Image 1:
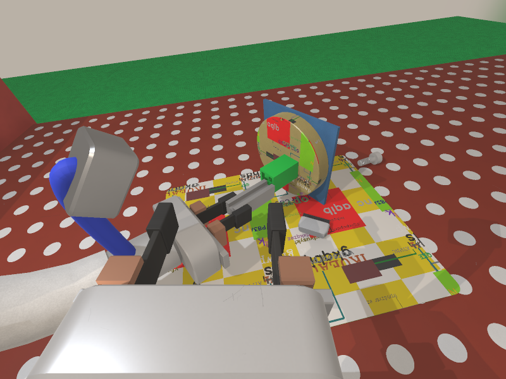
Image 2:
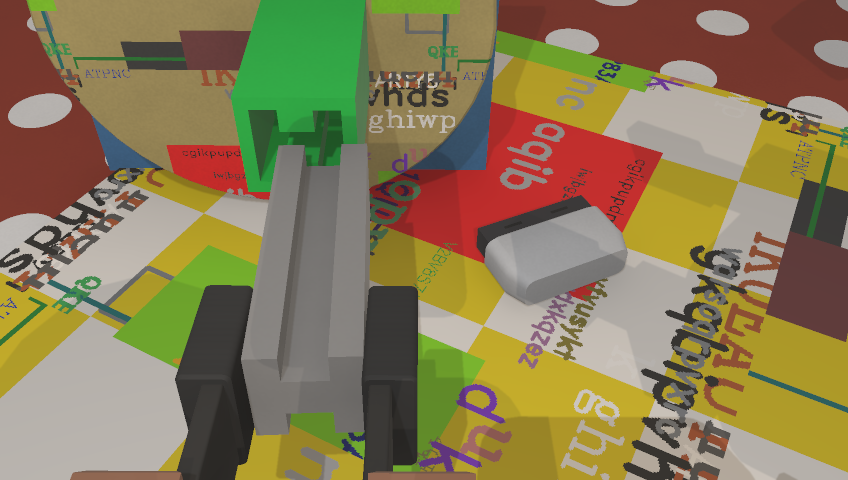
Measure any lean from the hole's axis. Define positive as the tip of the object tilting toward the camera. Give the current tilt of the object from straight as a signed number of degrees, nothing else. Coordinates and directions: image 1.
-5

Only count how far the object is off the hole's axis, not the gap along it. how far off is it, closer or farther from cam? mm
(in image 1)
farther, 2.7 mm

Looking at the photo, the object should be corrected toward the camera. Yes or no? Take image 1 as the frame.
Yes

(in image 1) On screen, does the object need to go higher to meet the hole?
Yes
